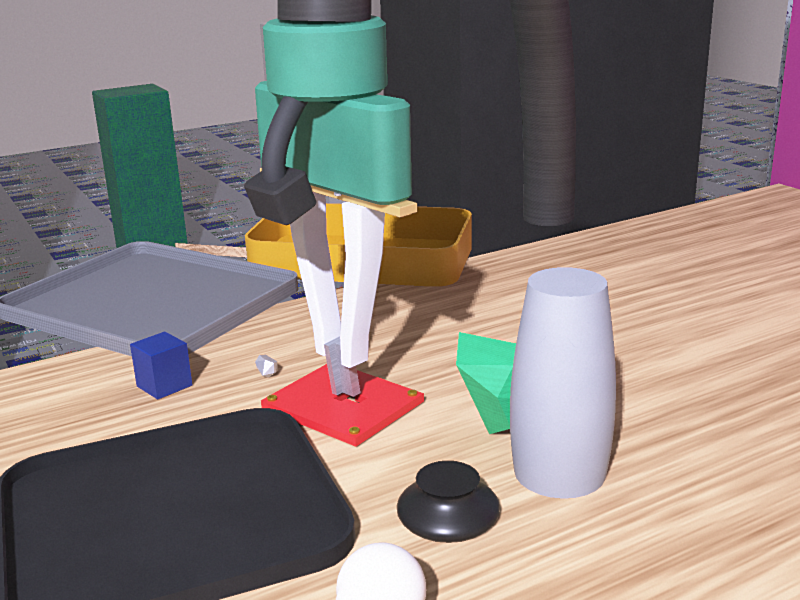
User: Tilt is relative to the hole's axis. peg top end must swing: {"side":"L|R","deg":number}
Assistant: {"side":"R","deg":5.5}

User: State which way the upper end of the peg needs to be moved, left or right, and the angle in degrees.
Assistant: Right, 5.5 degrees

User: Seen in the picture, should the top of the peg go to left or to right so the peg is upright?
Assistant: right

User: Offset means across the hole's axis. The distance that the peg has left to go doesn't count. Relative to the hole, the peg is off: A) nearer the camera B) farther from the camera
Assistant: B

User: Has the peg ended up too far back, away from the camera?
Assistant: Yes

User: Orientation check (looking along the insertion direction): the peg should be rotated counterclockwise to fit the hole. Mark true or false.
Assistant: True

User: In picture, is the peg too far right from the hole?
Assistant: No
